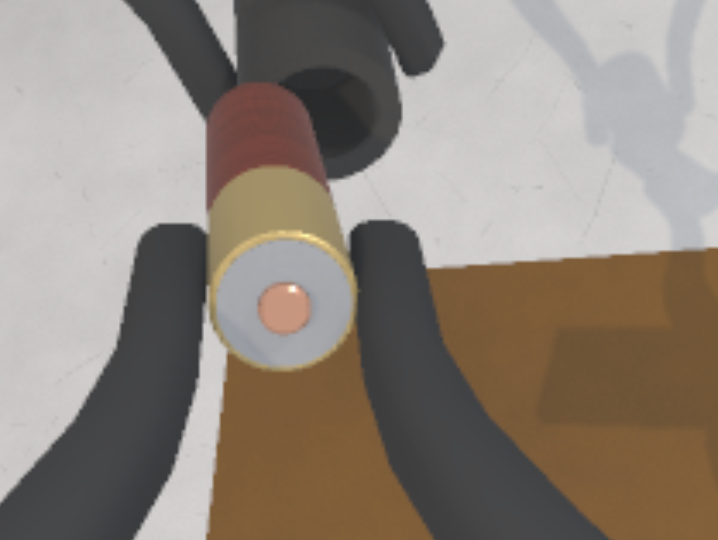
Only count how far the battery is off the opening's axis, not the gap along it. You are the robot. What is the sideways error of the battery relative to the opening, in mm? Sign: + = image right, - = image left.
-6.3 mm

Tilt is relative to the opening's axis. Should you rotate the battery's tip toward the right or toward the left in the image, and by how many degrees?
Toward the right, 2°

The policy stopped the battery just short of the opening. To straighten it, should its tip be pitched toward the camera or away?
Its tip should be pitched toward the camera.

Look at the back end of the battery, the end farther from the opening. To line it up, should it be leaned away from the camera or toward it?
Away
